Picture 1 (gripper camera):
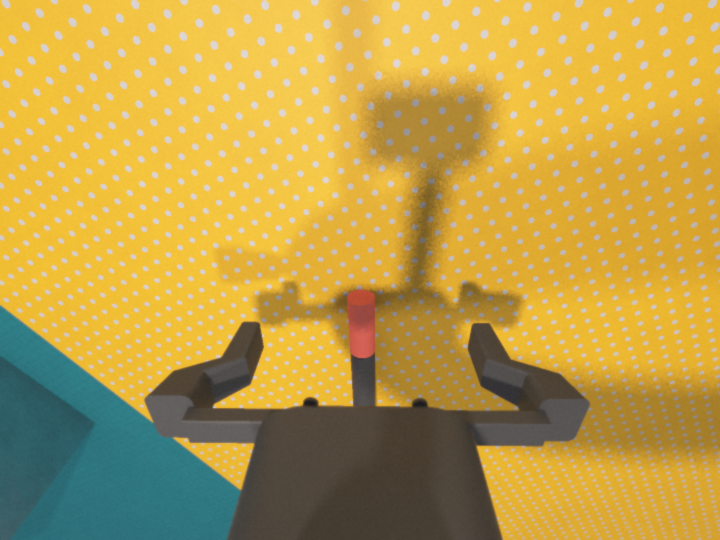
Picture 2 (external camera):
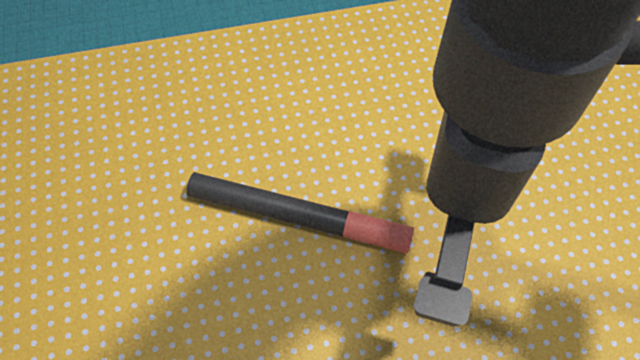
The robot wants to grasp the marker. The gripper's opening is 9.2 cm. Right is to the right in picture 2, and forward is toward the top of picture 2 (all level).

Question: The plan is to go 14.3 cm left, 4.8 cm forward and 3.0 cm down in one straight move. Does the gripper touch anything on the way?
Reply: No.
